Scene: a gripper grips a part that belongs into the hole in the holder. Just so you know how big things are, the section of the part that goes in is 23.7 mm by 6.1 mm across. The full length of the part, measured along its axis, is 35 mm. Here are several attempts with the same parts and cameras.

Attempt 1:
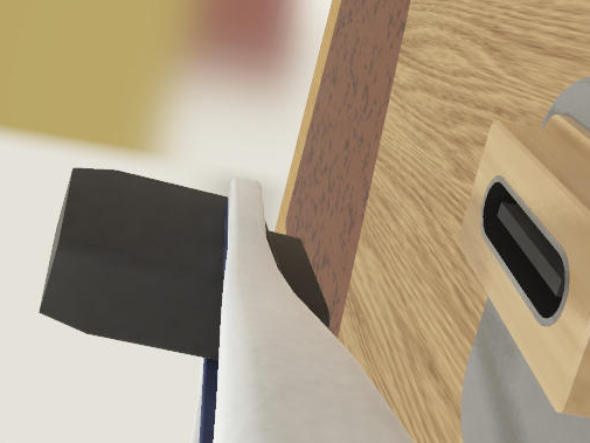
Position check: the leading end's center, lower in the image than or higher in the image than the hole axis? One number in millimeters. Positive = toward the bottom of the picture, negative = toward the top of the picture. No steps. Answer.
9.8
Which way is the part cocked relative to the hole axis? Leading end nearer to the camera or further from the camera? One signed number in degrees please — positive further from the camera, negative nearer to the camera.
9
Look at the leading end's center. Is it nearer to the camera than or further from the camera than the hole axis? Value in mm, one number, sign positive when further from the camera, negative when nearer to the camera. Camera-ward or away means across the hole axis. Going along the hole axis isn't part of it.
25.7
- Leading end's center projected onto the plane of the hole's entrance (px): (432, 311)
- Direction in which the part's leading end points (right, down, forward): [0.95, 0.25, 0.19]

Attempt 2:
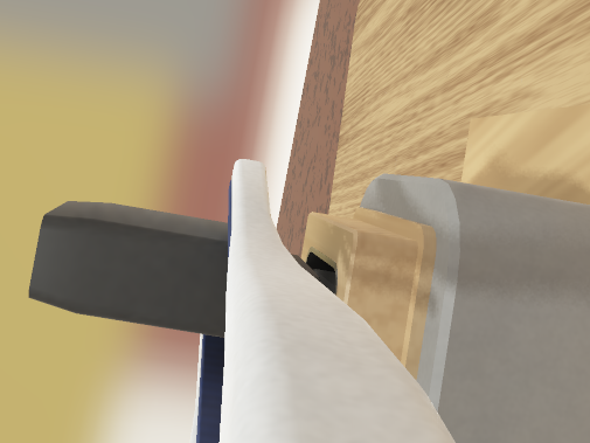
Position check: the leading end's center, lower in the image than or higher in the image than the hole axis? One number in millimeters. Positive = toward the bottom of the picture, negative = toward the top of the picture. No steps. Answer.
0.8
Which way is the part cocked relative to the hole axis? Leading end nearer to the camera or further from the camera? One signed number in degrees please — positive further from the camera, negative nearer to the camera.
0
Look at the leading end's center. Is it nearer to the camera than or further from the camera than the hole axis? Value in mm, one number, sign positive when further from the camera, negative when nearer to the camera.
-2.9
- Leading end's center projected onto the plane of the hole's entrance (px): (321, 289)
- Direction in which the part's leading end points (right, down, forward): [0.98, 0.18, 0.05]

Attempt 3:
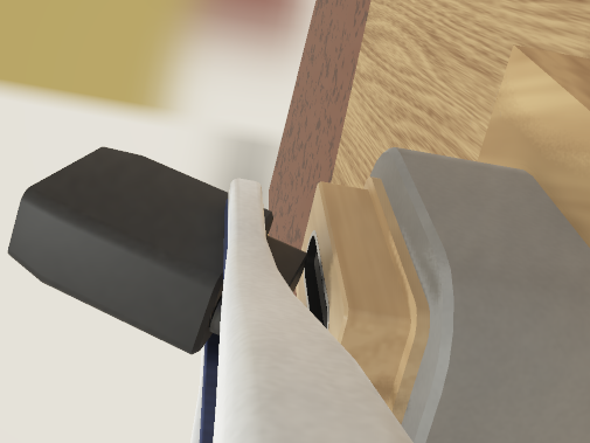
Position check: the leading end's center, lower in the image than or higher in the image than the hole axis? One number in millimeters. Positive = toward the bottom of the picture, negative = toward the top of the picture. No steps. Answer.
1.7
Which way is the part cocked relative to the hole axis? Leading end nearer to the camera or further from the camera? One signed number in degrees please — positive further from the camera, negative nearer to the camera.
-13
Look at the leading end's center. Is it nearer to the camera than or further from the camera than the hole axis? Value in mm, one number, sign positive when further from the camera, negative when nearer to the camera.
-3.8
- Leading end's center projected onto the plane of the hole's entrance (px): (319, 305)
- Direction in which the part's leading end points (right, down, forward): [0.90, 0.37, -0.22]

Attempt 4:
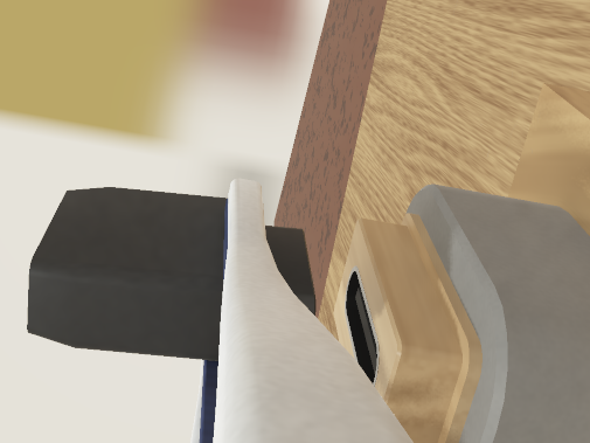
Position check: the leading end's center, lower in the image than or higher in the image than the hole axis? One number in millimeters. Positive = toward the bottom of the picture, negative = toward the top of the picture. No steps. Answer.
-5.0
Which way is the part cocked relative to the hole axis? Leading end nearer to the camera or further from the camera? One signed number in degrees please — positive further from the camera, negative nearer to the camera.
-2
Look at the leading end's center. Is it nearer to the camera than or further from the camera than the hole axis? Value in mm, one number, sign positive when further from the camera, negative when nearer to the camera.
-5.0
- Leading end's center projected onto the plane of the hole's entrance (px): (373, 291)
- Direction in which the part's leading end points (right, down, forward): [0.99, 0.10, 0.02]

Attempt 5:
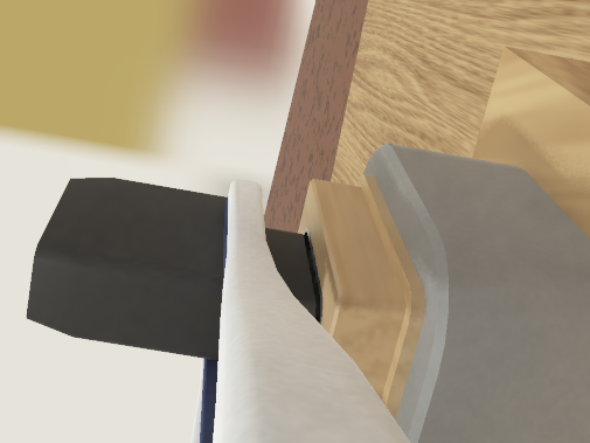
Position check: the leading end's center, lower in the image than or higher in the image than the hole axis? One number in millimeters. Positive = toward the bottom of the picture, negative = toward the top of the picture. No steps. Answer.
0.0
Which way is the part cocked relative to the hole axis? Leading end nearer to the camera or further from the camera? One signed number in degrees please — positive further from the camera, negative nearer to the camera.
0
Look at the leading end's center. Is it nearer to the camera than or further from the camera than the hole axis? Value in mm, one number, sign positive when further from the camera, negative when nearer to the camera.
0.0
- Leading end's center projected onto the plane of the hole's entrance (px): (308, 285)
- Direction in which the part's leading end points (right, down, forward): [0.98, 0.18, 0.05]

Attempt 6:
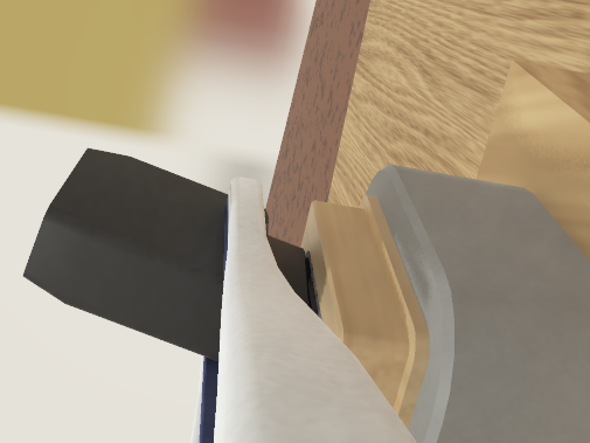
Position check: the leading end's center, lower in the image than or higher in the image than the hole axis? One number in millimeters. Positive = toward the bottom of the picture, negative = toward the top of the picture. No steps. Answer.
-1.8
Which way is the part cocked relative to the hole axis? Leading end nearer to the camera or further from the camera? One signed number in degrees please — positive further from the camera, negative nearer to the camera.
3
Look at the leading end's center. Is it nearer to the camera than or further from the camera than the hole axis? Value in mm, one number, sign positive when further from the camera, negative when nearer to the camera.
2.8
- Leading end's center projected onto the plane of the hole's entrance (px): (307, 300)
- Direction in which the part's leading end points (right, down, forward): [0.93, 0.37, 0.06]
